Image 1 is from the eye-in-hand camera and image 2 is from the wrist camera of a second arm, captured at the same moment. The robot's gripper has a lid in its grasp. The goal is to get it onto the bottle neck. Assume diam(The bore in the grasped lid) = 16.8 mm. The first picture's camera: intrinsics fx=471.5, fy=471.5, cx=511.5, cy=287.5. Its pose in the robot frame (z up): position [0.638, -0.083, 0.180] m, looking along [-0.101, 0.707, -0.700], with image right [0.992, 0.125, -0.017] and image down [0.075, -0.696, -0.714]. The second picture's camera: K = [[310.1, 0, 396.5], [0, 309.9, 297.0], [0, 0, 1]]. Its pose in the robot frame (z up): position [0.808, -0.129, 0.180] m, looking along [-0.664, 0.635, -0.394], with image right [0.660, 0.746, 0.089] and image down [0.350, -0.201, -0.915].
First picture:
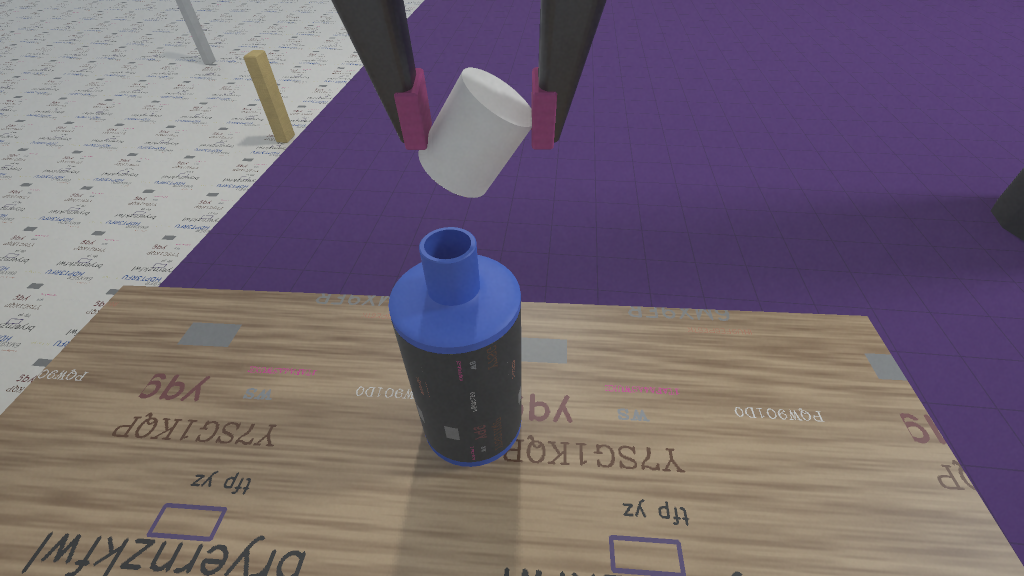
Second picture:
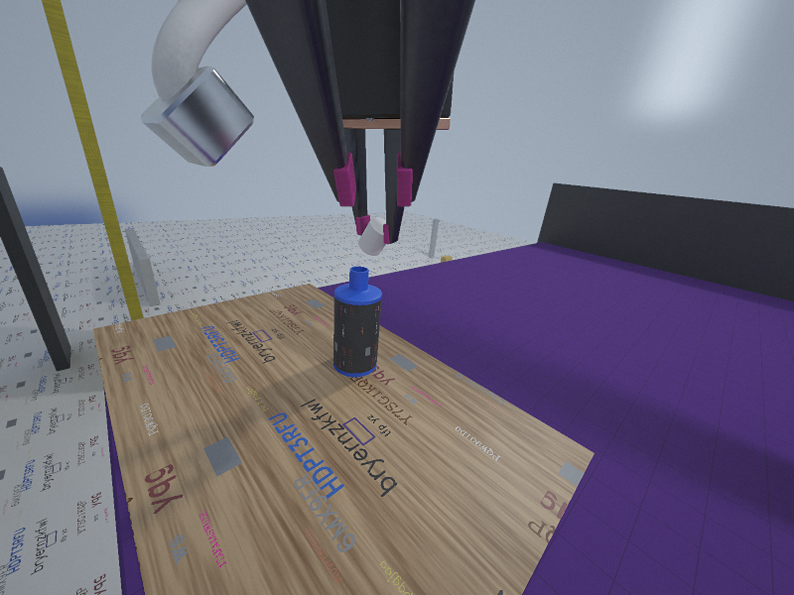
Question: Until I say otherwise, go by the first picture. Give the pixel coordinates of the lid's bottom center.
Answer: [453, 170]

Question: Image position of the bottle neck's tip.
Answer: [447, 243]

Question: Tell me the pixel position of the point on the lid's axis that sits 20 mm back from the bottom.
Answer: [492, 108]

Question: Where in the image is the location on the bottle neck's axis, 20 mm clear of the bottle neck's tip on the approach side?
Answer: [438, 182]

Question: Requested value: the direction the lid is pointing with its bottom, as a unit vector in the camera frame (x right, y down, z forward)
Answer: [-0.54, 0.59, 0.60]

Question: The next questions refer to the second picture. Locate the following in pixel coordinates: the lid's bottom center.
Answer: [369, 246]

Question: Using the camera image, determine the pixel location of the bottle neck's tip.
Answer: [359, 269]

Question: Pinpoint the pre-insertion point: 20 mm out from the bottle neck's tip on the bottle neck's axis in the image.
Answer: [360, 245]

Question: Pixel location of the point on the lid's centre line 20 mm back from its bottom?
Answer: [380, 229]

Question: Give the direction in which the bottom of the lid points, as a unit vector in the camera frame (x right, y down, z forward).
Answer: [-0.48, 0.58, 0.66]

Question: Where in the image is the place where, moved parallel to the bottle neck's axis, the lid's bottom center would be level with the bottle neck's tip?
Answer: [368, 268]

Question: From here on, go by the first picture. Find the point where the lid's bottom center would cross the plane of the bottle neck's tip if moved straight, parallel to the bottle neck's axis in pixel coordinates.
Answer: [460, 227]

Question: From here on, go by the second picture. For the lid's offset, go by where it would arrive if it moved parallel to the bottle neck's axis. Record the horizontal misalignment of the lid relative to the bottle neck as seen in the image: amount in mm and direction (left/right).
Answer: 7 mm right

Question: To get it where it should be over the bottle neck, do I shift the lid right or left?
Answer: left

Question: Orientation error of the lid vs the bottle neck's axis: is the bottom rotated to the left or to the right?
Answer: left

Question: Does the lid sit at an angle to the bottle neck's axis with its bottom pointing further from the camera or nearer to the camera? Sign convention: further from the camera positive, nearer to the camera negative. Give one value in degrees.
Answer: +26.3

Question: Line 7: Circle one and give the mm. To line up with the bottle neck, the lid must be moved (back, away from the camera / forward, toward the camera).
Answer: Forward, toward the camera, 3 mm

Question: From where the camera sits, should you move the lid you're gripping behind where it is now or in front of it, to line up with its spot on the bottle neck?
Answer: In front

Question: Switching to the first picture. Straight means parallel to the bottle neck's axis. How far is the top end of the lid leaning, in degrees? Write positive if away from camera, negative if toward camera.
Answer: -7.4°

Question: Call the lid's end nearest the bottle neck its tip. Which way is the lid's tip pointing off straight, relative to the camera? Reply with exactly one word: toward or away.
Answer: away
